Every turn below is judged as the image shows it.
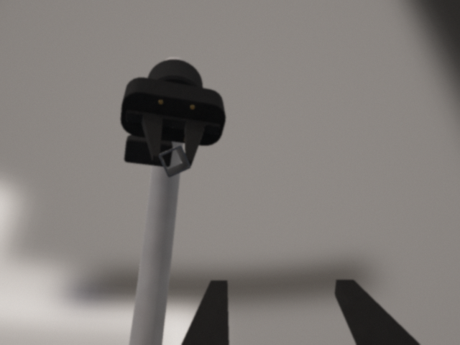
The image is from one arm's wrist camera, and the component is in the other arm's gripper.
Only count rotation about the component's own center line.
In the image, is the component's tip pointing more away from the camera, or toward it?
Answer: Toward

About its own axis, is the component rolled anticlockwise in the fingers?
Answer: Yes
